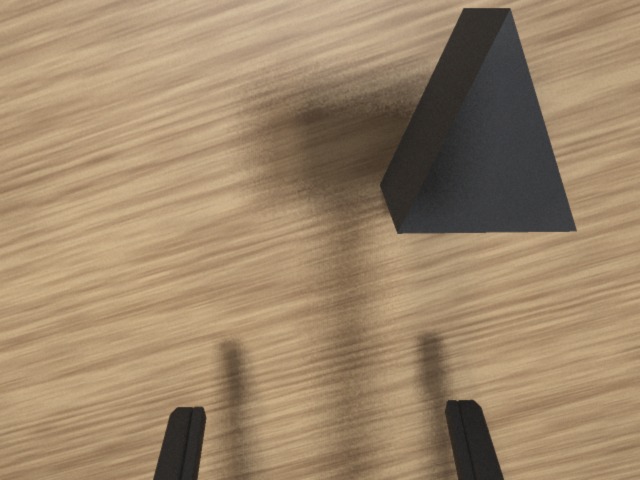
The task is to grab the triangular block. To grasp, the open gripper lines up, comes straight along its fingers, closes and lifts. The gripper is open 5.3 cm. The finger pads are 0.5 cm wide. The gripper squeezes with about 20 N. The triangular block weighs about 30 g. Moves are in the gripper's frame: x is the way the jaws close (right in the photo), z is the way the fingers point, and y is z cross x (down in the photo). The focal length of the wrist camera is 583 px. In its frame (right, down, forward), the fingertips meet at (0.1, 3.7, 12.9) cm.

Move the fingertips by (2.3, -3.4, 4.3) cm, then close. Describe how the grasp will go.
A finger hits the triangular block on the way in.

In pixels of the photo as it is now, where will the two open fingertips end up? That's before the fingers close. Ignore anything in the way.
(304, 169) and (527, 164)

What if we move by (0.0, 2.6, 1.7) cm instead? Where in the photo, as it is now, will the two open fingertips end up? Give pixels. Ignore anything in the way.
(228, 410) and (422, 405)

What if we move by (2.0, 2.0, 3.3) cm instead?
(302, 346) and (488, 341)

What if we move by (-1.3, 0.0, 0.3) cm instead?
(150, 402) and (386, 396)
